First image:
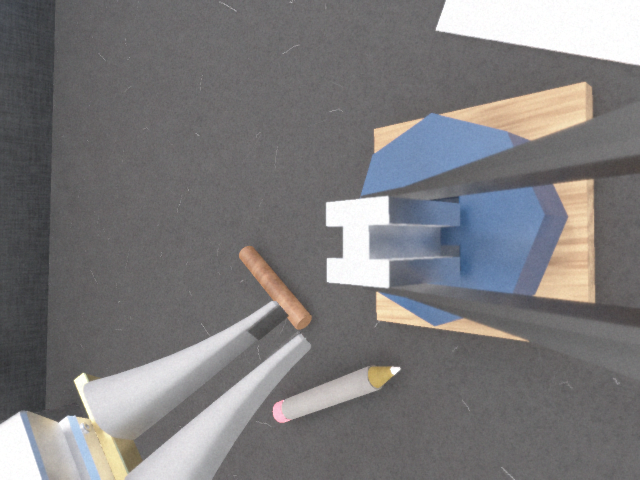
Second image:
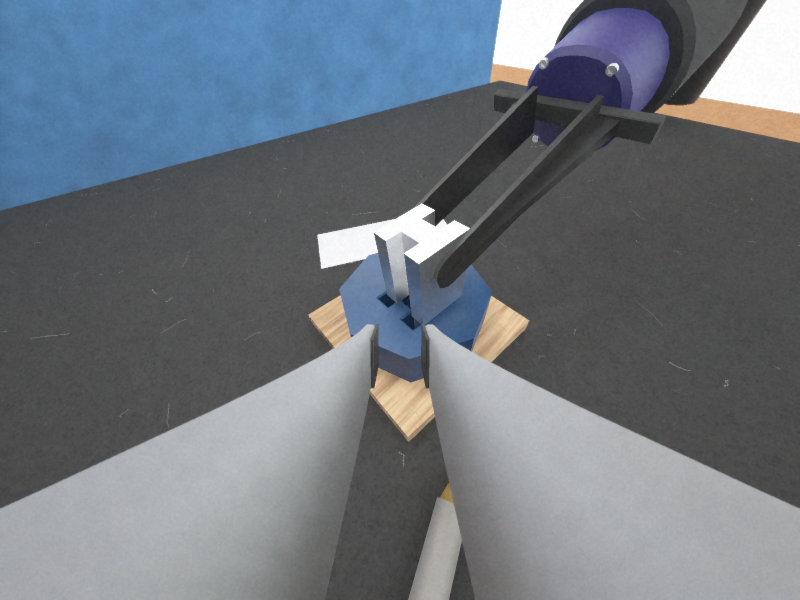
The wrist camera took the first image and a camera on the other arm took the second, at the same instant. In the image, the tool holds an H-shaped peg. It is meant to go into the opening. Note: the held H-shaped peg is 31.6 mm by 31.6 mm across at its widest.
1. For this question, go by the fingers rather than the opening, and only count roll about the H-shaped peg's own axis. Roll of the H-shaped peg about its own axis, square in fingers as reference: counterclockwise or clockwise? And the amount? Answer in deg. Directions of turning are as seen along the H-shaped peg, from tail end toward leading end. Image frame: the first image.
0°

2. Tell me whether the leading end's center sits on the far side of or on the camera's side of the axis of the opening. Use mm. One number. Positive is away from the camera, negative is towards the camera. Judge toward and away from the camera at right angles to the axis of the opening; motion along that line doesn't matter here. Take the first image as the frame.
-3.7

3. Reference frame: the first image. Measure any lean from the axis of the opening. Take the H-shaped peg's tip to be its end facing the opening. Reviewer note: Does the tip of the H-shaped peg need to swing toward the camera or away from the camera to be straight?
The tip needs to swing 3° away from the camera.
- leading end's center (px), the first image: (428, 241)
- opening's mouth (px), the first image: (425, 231)
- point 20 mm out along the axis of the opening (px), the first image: (400, 231)
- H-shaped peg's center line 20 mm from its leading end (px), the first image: (399, 241)
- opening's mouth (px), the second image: (414, 298)
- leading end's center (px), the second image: (424, 294)
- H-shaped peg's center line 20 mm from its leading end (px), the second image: (422, 270)
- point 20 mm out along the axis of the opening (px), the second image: (414, 274)
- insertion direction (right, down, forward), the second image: [0.06, 0.65, 0.75]
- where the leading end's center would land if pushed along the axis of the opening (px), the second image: (424, 299)
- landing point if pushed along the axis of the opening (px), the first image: (433, 241)

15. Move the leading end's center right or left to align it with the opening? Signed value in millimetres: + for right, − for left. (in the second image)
-5.7
